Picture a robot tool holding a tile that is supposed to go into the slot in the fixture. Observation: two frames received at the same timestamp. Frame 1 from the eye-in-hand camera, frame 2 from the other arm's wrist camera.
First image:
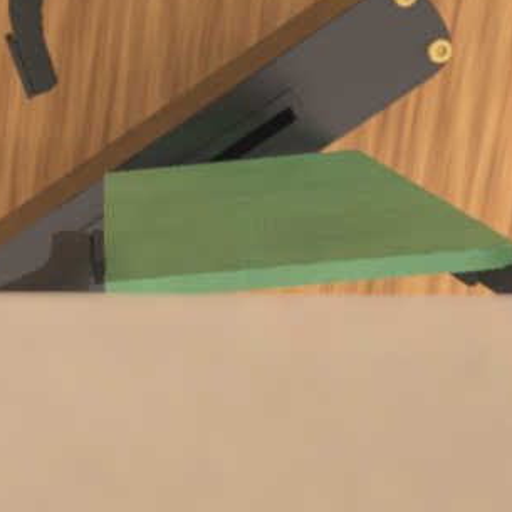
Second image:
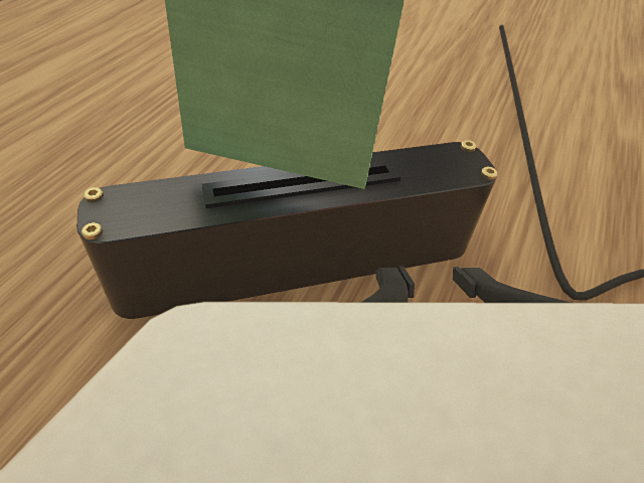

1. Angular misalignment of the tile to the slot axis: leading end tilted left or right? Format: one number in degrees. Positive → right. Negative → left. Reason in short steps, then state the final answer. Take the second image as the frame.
Leading end at (274, 165)
50 mm back along its center line: (278, 31)
If it were straight, that would be at (273, 31)
The difference has a component of 5.3 px right
At about 3.42 px/mm, that's 5.3 / 3.42 = 1.5 mm
Its rear end leans asin(1.5 / 50) = 2° that way, so its leading end points left
Final answer: -2
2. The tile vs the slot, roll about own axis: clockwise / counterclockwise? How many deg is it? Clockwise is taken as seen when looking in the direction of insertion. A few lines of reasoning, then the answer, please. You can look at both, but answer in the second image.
Across its leading end, its midline runs from (187, 145) to (365, 186)
Matched to the slot, that would run from (179, 175) to (361, 156)
So it's rolled about 29° clockwise
Final answer: 29° clockwise
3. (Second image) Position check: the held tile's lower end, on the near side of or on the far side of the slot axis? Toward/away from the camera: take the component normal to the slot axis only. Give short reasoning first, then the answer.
The second image: leading end at (274, 165), slot at (304, 180)
The first image: leading end at (230, 168), slot at (189, 182)
Let g be the gap along the axis, d the offset away from the second image's camera, and s the offset to the right in the second image
s ≈ -11.1 mm
In the second image it looks 4.8 mm out along the axis: 0.76 g + 0.65 d + 0.03 s = 4.8
In the first image it looks 2.6 mm out along the axis: 0.23 g + 0.95 d - 0.21 s = 2.6
Solving: g = 8.2 mm, d = -1.7 mm
Final answer: Near side
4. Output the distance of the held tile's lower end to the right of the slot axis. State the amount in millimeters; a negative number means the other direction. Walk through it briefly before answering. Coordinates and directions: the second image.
Leading end at (274, 165), slot at (304, 180)
Gap along the axis ≈ 8.1 mm
Pushed straight in, it lands at (274, 182)
Its miss has a component of 29.1 px left
Scale that way ≈ 2.62 px/mm
Offset = 29.1 / 2.62 = 11.1 mm
Final answer: -11.1
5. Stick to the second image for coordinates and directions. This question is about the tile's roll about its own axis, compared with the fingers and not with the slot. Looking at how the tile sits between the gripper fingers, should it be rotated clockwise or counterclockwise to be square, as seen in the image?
Clockwise
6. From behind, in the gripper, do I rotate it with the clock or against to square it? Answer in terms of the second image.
with
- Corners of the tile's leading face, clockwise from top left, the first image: (103, 173), (357, 149), (358, 163), (105, 186)
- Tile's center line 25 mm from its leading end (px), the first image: (244, 187)
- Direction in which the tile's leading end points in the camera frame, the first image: [0.03, -0.21, 0.98]
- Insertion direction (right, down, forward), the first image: [0.01, -0.20, 0.98]
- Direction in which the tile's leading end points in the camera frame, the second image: [-0.09, 0.67, 0.73]
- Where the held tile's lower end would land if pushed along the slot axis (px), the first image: (225, 163)
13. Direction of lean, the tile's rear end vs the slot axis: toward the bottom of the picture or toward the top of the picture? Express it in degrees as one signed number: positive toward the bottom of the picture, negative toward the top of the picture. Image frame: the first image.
1
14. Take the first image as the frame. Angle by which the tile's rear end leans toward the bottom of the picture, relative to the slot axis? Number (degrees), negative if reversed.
1
